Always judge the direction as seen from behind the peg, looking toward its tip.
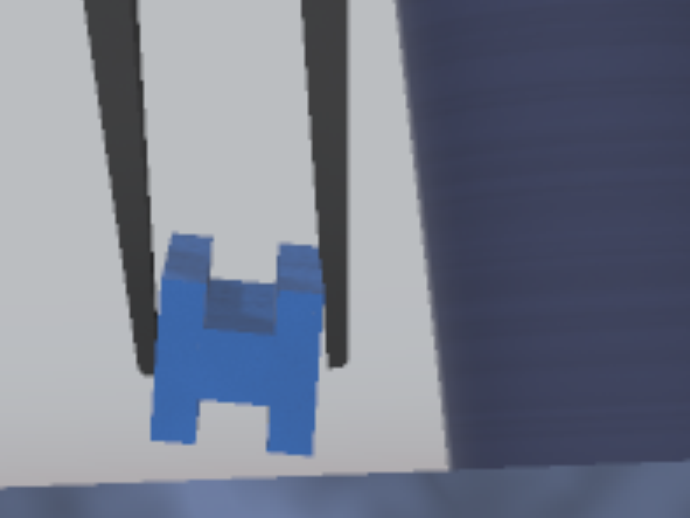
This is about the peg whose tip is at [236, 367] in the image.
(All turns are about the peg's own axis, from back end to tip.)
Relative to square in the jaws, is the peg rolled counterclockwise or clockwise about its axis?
counterclockwise
